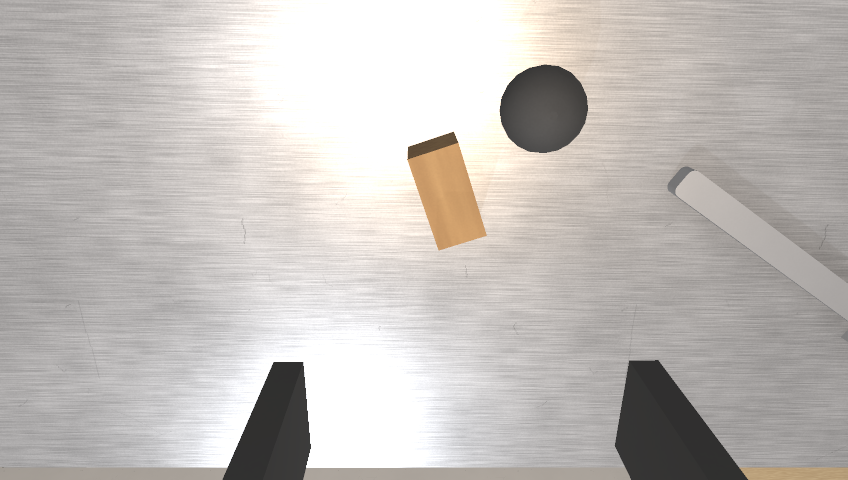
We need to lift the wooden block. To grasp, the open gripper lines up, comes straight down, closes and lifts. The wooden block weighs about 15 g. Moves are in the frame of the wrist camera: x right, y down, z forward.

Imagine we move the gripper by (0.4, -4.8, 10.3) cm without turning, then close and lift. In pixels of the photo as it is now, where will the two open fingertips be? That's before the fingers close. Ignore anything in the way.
(374, 201) and (532, 201)

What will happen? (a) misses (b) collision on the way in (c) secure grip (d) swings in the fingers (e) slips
a

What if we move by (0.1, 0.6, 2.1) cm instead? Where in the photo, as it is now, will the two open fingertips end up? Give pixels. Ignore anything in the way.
(332, 398) and (592, 397)
